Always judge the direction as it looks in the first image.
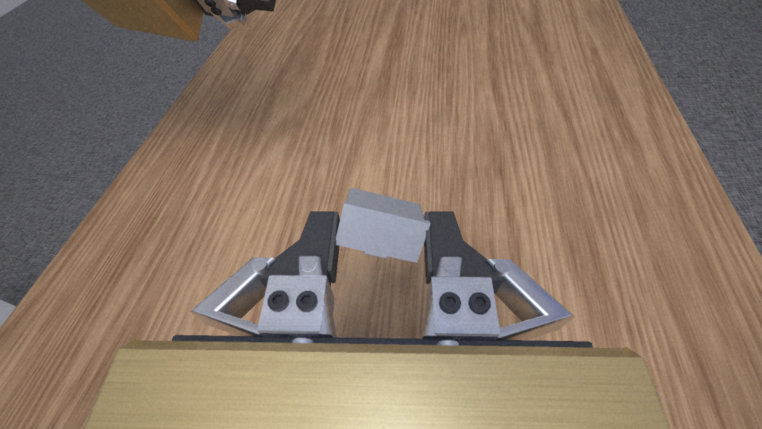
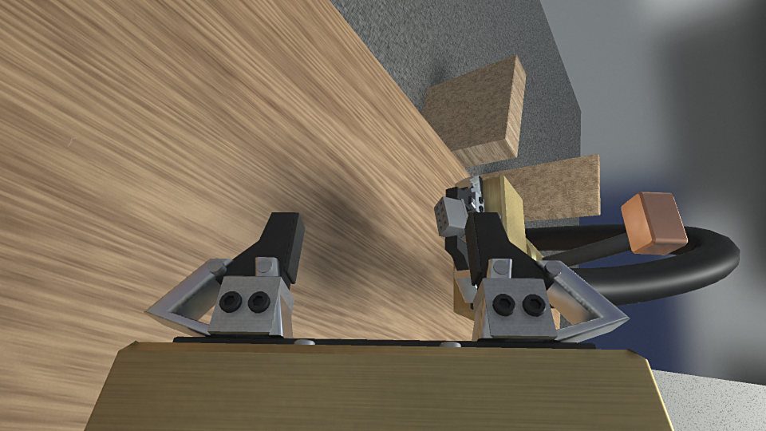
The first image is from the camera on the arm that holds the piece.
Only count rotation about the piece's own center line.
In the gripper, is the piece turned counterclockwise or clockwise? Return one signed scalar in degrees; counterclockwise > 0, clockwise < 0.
-15.4
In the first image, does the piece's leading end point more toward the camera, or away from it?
away
